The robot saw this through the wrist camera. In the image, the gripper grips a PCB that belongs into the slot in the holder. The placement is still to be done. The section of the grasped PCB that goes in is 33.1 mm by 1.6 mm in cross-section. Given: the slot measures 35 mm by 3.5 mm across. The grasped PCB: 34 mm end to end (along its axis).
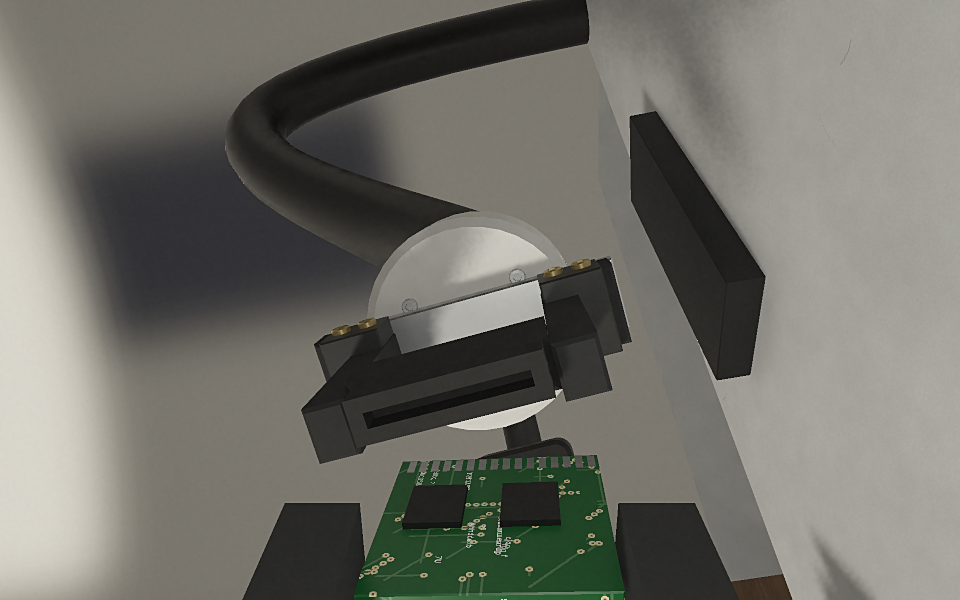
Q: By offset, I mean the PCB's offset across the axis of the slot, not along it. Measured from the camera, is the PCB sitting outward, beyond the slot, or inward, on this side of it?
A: Outward
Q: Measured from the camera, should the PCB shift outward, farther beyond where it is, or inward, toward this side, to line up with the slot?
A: Inward
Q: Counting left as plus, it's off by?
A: -11.3 mm
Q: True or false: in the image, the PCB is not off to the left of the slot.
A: True
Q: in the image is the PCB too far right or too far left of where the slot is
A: too far right
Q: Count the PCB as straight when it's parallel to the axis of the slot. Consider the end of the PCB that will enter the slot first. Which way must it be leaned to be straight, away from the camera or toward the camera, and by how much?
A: Away from the camera, 4°
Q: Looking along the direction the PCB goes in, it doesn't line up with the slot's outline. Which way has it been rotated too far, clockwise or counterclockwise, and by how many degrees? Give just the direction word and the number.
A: clockwise 12
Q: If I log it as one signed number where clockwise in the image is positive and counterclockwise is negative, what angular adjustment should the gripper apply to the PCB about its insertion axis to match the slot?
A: -12°
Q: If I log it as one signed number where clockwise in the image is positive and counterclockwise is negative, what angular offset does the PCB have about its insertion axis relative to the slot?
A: 12°
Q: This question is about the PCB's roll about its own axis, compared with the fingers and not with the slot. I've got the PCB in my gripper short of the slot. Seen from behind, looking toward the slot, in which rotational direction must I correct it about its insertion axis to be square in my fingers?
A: Clockwise
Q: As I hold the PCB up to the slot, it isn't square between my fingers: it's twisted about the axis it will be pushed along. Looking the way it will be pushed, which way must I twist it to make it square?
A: Clockwise
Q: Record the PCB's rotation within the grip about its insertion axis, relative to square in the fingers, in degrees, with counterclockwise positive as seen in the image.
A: +4°
